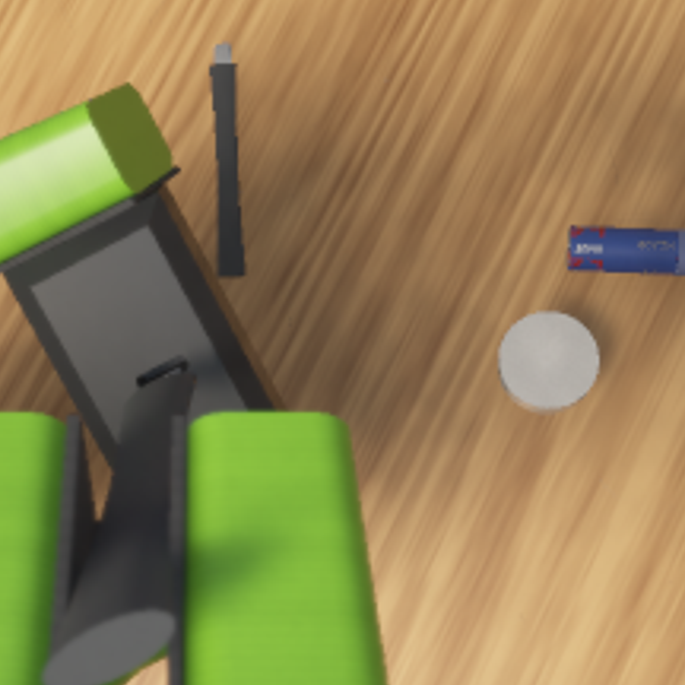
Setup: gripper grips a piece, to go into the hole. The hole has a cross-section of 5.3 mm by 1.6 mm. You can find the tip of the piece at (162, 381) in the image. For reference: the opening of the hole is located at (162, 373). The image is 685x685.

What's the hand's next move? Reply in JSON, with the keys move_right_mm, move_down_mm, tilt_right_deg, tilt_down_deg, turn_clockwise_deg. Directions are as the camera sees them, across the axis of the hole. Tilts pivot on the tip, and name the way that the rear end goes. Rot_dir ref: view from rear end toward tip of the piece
{"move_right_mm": -0.1, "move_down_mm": 0.0, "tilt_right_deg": 0, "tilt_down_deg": 0, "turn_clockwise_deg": 0}
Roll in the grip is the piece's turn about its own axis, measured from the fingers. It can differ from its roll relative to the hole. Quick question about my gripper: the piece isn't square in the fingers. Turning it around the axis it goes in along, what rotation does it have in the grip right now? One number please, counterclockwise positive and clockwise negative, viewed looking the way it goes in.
28°
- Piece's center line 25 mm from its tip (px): (147, 454)
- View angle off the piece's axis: 13 deg
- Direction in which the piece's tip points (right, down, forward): [0.01, -0.15, 0.99]
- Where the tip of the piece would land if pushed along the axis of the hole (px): (163, 373)
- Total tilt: 0 deg
